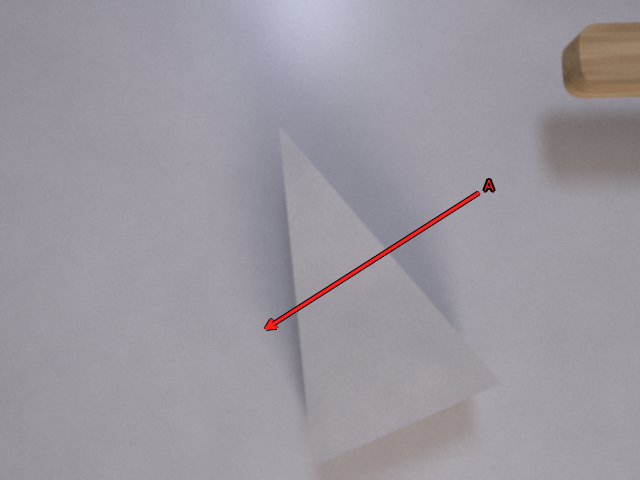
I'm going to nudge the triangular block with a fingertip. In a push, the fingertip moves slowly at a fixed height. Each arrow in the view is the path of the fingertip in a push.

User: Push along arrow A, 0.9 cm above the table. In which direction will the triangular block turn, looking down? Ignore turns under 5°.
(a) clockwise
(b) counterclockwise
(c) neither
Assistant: b
